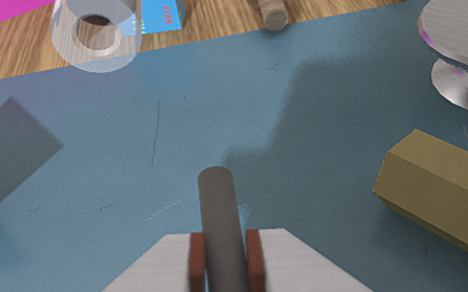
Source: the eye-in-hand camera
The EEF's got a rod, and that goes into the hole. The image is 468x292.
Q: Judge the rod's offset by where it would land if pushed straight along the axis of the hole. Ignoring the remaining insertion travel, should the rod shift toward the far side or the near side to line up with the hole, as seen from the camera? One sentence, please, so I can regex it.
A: It should shift toward the near side.
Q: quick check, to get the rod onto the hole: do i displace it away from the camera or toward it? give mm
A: toward the camera, 23.0 mm
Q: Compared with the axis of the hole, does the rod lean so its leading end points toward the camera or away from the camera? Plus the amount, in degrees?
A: 0°
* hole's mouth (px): (96, 35)
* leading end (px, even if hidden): (214, 176)
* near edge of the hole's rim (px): (94, 17)
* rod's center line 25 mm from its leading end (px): (228, 284)
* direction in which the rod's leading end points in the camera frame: [-0.08, -0.71, 0.70]
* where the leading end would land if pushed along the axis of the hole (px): (208, 128)
